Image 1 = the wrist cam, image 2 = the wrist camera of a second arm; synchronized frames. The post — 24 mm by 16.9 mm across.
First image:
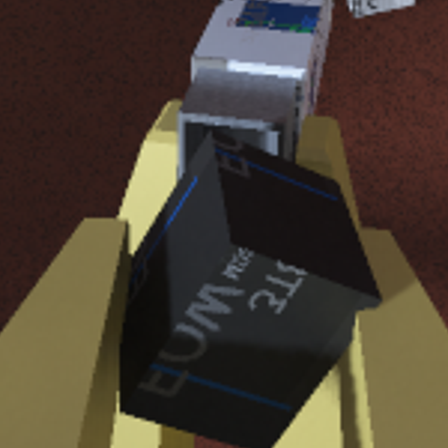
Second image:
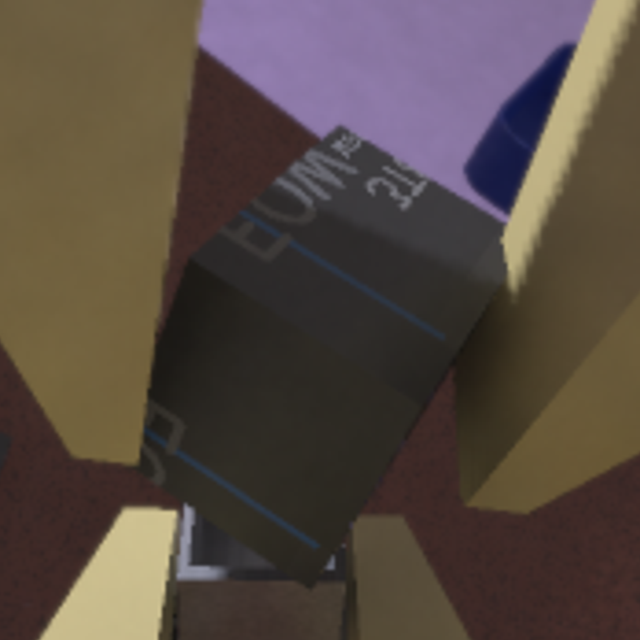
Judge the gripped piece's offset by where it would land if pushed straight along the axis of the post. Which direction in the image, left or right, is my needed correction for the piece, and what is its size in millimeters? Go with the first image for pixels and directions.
Left, 1.9 mm
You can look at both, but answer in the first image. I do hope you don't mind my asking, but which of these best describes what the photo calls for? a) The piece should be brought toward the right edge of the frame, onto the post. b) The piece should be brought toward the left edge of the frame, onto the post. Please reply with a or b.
b
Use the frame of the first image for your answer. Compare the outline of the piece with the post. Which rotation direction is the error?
Clockwise
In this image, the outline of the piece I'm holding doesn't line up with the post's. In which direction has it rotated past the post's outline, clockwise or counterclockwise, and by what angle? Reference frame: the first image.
Clockwise, 28°.
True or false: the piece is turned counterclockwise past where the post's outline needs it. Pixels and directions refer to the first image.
False
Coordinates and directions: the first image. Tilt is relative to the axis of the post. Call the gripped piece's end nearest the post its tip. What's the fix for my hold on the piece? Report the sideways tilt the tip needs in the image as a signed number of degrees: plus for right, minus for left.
16°
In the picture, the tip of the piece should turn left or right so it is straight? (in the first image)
right
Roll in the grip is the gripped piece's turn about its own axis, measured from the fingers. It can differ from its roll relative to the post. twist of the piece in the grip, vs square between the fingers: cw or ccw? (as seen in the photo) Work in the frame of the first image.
cw
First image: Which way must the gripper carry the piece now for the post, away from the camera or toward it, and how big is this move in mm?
Toward the camera, 1.0 mm.
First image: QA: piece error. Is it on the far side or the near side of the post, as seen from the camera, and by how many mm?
Far side, 1.0 mm
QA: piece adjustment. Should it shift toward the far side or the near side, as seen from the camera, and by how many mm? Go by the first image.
Near side, 1.0 mm
